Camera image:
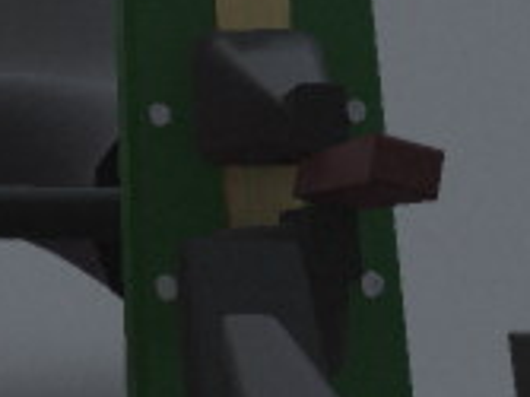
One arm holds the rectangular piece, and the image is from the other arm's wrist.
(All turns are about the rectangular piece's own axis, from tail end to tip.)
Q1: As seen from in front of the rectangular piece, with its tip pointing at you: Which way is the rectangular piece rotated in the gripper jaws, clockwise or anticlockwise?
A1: Clockwise
